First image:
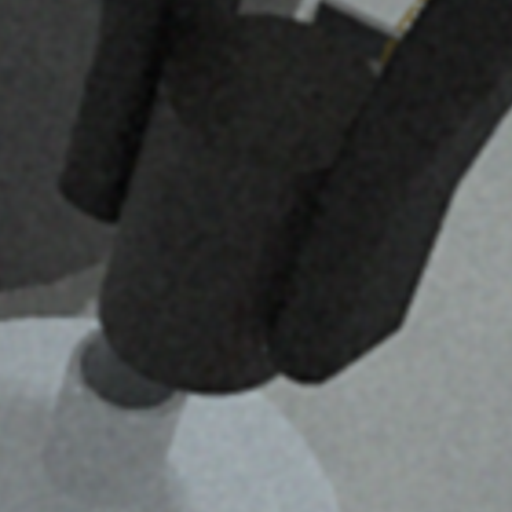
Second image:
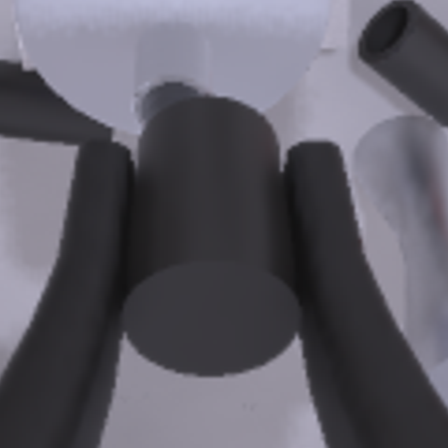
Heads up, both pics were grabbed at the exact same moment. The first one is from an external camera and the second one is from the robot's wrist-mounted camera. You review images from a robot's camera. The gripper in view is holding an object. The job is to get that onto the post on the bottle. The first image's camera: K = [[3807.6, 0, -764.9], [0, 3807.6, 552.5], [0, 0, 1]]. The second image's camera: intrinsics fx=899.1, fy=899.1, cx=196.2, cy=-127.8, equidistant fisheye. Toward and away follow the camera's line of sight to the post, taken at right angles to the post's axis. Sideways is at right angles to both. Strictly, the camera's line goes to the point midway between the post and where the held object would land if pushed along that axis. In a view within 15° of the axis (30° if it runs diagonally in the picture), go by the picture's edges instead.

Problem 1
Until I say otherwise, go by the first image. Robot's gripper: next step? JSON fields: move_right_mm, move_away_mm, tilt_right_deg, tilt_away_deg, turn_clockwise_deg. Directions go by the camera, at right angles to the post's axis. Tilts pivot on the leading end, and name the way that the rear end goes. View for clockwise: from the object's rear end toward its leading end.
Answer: {"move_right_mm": -3.8, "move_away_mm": 1.1, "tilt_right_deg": 0, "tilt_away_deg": -3, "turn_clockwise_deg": 0}
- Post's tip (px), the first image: [131, 369]
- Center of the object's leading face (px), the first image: [197, 320]
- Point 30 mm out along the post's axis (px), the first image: [207, 131]
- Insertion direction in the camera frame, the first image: [0.01, 0.56, 0.83]
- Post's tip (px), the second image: [173, 109]
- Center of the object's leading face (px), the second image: [208, 153]
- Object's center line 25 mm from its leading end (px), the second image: [211, 314]
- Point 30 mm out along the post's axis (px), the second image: [176, 292]
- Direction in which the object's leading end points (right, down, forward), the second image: [0.00, -0.33, 0.95]
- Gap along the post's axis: 0.0097 m
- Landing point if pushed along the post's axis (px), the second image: [205, 102]
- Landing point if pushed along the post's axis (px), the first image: [173, 393]
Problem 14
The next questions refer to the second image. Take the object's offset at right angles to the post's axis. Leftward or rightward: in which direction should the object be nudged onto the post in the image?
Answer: Leftward
